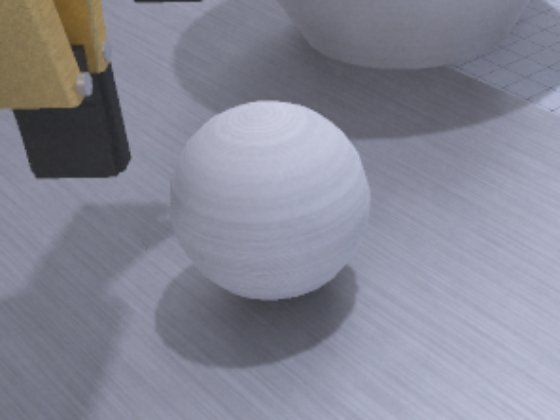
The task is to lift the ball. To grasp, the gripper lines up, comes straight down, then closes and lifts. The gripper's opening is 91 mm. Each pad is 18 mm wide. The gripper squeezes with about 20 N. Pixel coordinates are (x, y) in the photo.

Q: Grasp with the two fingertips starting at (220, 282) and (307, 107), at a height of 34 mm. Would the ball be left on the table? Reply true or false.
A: false
